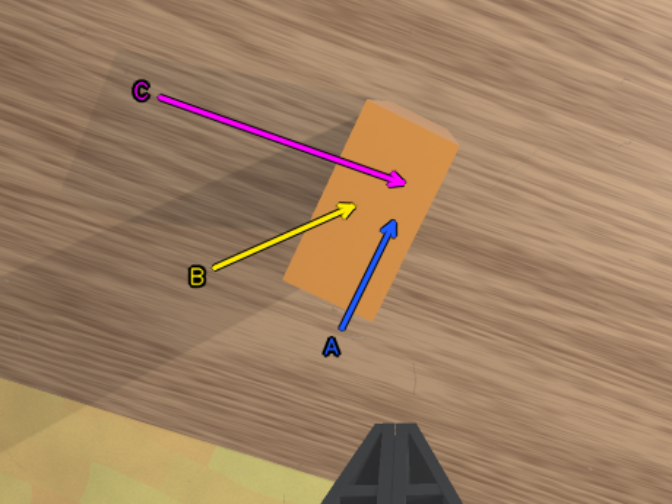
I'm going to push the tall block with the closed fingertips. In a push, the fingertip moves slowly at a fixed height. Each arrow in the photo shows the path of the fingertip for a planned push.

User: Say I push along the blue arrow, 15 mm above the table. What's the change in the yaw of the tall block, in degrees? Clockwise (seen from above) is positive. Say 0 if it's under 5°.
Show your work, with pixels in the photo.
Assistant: The push goes from (341, 328) to (393, 222).
In the photo, it goes mostly up.
The center of mass is at (384, 186). Projected to the push's height, it's at (391, 174).
The push's line passes right of the center of mass.
Pushing up, right of the center of mass, turns it counterclockwise.
Answer: -11
